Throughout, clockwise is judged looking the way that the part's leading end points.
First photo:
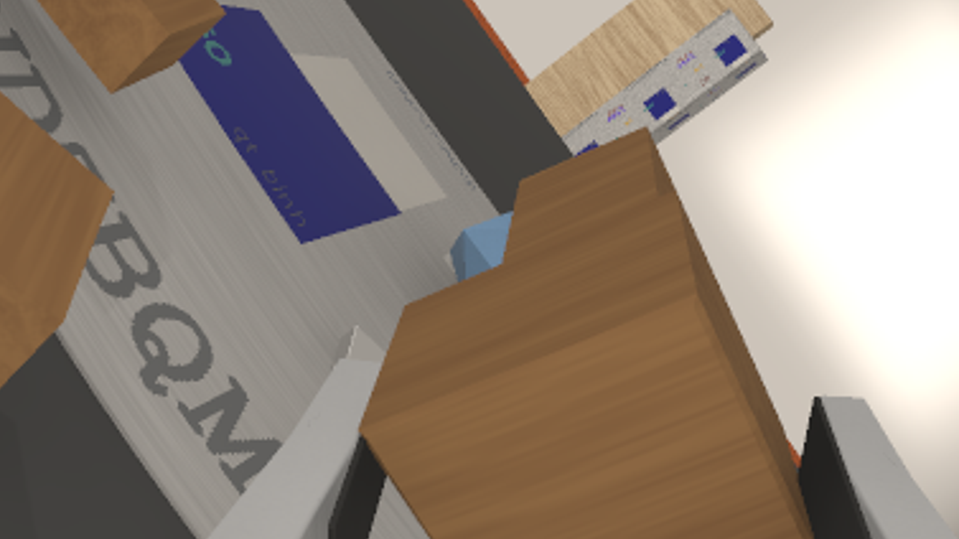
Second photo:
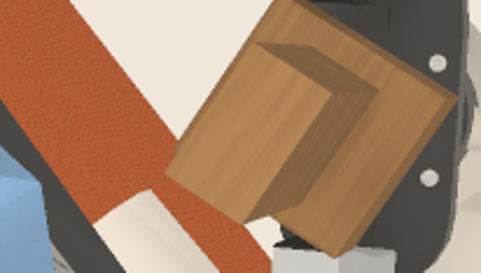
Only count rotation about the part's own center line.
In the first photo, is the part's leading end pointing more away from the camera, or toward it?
away
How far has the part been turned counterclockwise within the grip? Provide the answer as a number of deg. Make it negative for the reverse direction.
30
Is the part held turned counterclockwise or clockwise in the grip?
counterclockwise
